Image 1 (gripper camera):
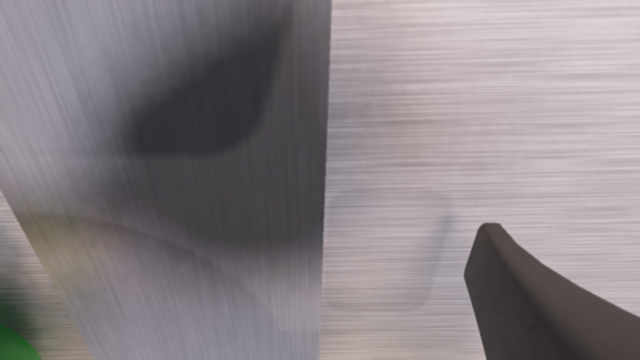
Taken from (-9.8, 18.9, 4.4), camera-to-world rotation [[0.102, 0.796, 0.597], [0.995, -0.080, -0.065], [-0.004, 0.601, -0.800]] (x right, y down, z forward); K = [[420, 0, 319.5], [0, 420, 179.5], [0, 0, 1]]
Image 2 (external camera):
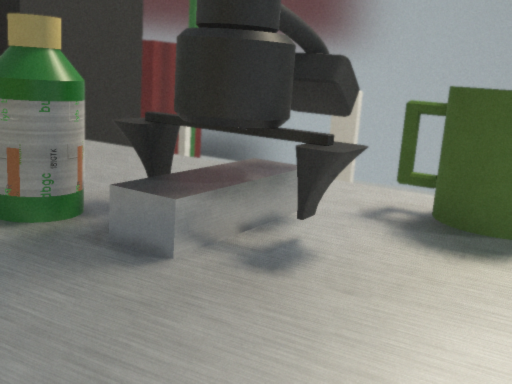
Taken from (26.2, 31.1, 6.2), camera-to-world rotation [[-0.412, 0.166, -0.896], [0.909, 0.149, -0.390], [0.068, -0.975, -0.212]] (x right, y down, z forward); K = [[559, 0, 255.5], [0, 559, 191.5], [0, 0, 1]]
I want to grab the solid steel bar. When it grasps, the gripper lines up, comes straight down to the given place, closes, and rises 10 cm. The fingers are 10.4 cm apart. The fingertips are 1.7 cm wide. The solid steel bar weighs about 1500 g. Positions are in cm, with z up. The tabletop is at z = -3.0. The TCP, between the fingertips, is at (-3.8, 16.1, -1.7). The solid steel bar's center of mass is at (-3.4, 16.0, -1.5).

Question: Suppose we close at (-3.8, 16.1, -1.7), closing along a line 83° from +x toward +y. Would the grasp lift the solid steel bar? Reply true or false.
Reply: true
